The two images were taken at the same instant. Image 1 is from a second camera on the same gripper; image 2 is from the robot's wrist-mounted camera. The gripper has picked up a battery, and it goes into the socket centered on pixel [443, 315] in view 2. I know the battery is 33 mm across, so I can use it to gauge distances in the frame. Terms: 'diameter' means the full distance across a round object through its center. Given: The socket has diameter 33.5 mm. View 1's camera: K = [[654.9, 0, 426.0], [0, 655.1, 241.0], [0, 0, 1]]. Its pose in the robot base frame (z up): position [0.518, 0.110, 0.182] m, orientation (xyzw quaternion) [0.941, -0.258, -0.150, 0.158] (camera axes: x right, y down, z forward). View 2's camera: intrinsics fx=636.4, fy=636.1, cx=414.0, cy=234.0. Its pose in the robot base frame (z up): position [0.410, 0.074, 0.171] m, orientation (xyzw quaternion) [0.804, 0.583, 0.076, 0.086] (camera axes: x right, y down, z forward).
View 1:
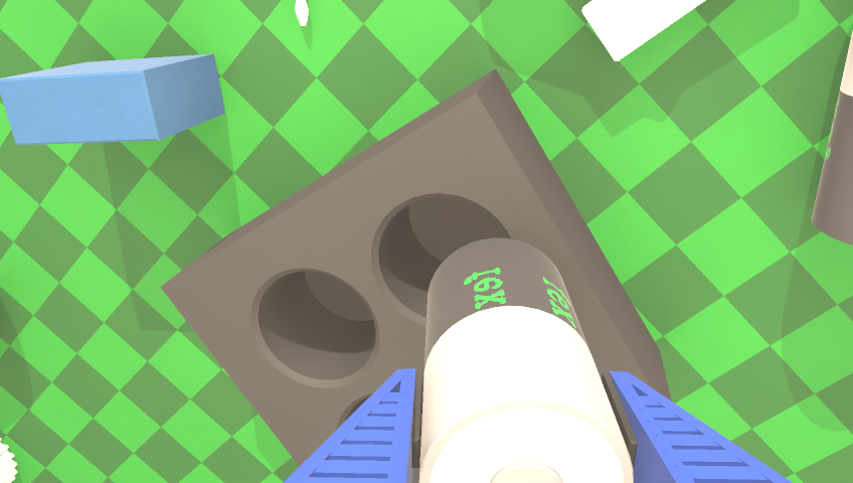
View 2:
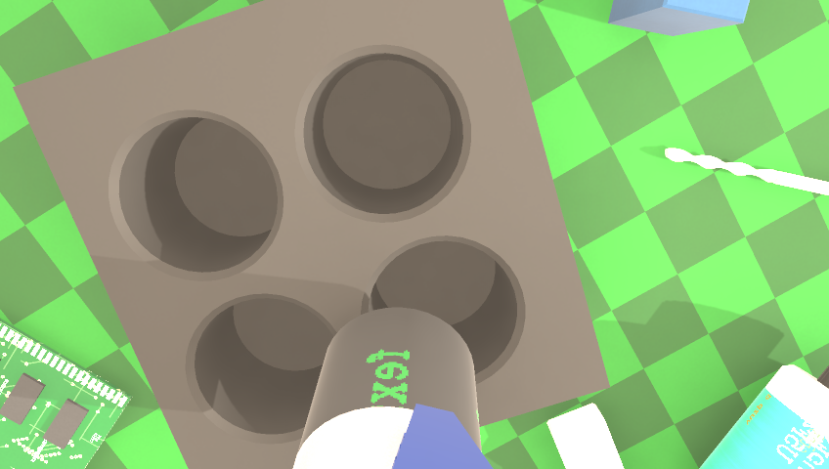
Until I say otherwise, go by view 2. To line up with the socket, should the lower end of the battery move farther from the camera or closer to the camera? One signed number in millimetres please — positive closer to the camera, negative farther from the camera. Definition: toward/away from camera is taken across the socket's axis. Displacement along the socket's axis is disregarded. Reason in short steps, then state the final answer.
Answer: View 2: tip at (398, 372), socket at (443, 315)
View 1: tip at (496, 300), socket at (442, 264)
Let g be the gap along the axis, d the offset away from view 2's camera, and s the offset to the right in view 2
s ≈ -10.7 mm
In view 2 it looks 10.3 mm out along the axis: 0.35 g + 0.93 d + 0.1 s = 10.3
In view 1 it looks 2.8 mm out along the axis: 0.44 g - 0.58 d - 0.68 s = 2.8
Solving: g = 4.0 mm, d = 10.7 mm
=> 10.7

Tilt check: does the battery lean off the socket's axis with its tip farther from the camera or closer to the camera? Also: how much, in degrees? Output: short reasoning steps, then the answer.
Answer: Tip at (398, 372)
20 mm back along its center line: (393, 433)
If it were straight, that would be at (398, 418)
The difference has a component of 15.8 px farther from the camera
At about 4.77 px/mm, that's 15.8 / 4.77 = 3.3 mm
Its rear end leans asin(3.3 / 20) = 9° that way, so its tip points closer to the camera
=> Closer, 9°

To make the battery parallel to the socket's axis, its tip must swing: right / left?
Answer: Left

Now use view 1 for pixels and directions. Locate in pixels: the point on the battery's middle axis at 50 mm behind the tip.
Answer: (518, 440)

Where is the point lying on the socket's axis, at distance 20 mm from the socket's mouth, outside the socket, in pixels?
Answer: (426, 302)

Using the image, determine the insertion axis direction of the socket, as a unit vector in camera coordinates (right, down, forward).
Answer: [0.20, -0.37, 0.90]

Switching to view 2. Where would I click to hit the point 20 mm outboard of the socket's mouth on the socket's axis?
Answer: (450, 352)

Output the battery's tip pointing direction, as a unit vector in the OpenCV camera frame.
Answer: [0.03, -0.39, 0.92]

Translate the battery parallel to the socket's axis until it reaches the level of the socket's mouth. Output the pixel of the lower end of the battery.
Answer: (398, 364)

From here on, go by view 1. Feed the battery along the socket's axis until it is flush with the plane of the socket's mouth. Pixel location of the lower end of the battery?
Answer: (497, 293)

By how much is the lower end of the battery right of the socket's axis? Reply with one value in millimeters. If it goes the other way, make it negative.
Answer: 15.0

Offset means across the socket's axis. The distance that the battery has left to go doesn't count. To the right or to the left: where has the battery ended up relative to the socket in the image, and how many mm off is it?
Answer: To the right, 15.0 mm
